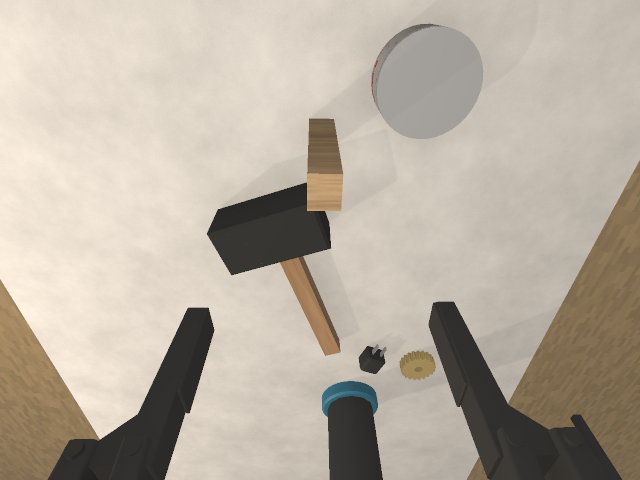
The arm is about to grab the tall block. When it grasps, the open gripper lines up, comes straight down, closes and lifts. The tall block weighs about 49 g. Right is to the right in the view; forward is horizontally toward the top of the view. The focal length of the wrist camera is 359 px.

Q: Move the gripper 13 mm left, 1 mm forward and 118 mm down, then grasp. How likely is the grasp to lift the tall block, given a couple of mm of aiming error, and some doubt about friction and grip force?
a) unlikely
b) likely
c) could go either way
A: c
